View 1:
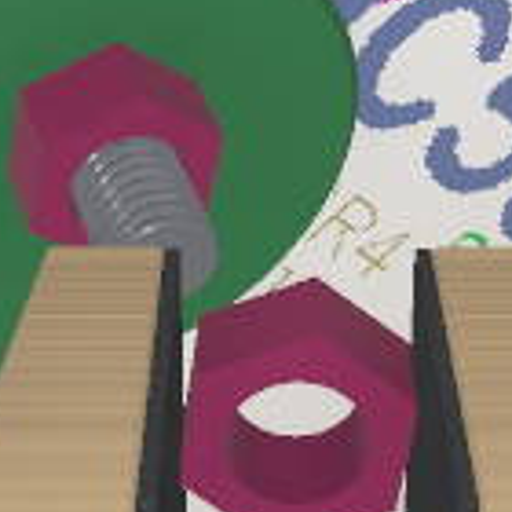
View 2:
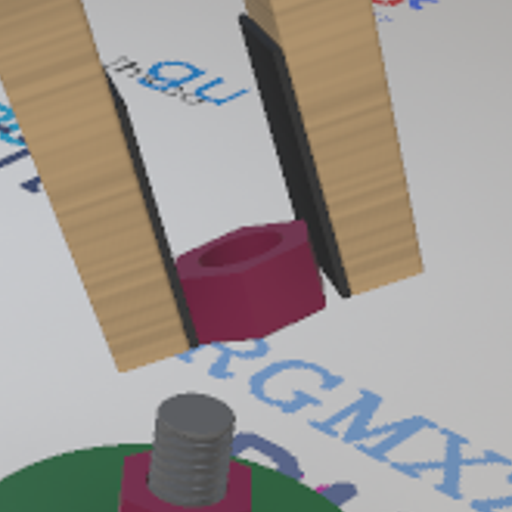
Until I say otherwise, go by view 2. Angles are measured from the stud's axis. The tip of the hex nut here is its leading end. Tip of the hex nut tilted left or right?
Right

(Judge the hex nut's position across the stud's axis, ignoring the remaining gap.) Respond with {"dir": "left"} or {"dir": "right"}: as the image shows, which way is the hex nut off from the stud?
{"dir": "right"}

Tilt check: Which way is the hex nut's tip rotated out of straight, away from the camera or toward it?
The tip is rotated 11° toward the camera.

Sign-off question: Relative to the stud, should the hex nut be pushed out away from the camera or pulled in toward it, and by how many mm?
In toward the camera, 0.9 mm

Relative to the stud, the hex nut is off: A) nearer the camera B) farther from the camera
B
